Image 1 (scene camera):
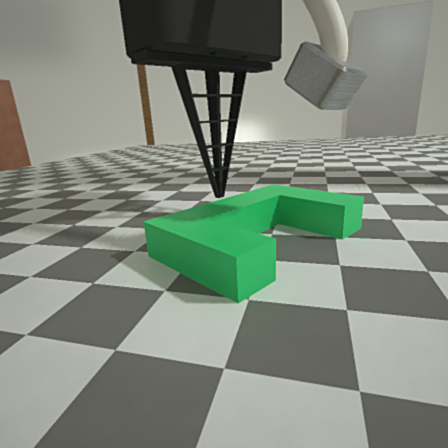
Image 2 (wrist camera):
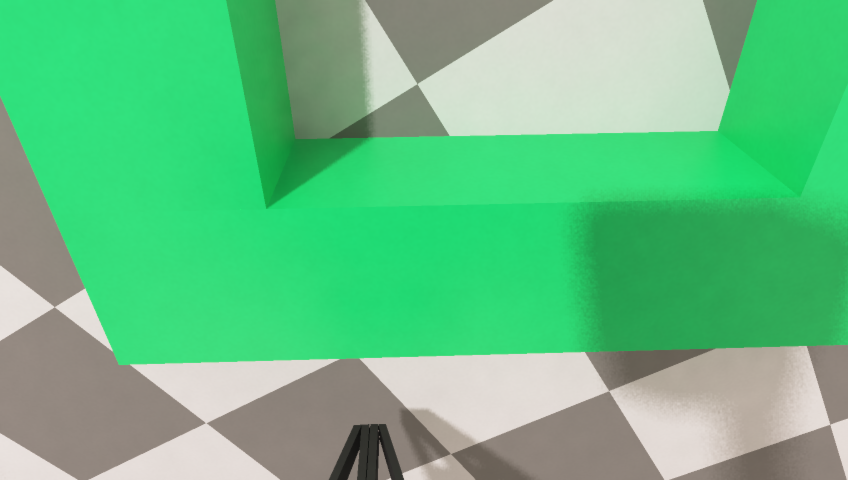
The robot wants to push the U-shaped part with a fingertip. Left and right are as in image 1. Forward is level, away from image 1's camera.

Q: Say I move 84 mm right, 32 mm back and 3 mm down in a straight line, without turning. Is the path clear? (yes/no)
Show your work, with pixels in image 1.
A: Path of the gripper's tip: (219, 197) to (320, 204)
Height above the table: 17 mm to 14 mm
After 31 mm, a finger hits the U-shaped part at (254, 189).
Answer: no
